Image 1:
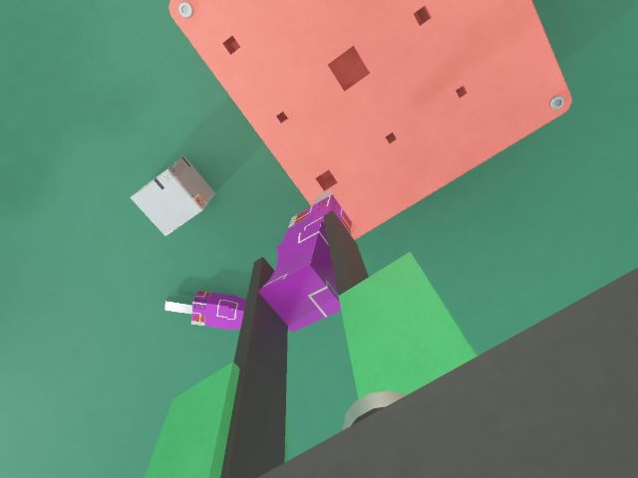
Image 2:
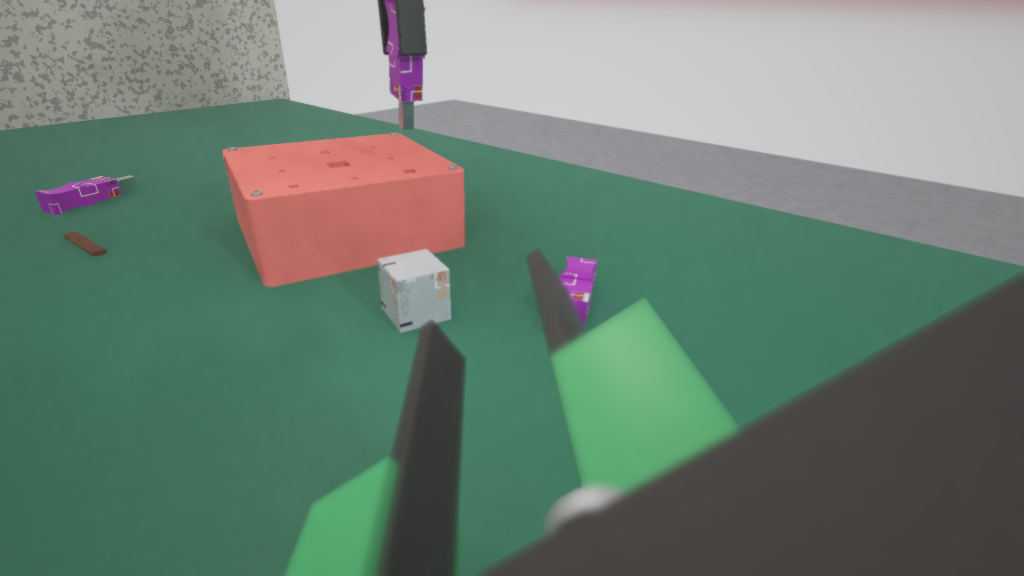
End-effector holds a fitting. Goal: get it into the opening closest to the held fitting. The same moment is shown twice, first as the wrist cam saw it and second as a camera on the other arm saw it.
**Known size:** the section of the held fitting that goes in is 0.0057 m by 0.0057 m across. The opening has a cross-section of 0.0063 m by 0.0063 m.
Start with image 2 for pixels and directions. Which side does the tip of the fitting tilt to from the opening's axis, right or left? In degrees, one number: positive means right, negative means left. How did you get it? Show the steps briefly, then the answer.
Tip at (406, 127)
30 mm back along its center line: (405, 64)
If it were straight, that would be at (402, 63)
The difference has a component of 3.5 px right
At about 2.15 px/mm, that's 3.5 / 2.15 = 1.6 mm
Its rear end leans asin(1.6 / 30) = 3° that way, so its tip points left
=> -3
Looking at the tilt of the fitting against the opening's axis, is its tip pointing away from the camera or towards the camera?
Away
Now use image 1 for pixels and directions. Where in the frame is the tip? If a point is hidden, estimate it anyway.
(327, 199)
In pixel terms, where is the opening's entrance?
(326, 180)
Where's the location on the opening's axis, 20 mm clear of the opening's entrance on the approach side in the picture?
(327, 197)
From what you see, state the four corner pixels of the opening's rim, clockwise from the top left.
(315, 178), (328, 169), (337, 182), (324, 191)
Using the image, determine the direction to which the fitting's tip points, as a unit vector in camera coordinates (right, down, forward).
[0.13, -0.49, 0.86]
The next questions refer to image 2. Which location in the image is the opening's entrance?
(409, 171)
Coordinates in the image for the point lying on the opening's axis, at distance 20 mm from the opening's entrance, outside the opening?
(406, 132)
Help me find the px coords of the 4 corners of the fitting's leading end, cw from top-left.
(398, 126), (409, 125), (413, 129), (403, 130)
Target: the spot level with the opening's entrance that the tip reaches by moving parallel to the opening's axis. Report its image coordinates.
(409, 171)
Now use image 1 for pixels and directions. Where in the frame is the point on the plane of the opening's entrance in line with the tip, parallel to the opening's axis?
(326, 180)
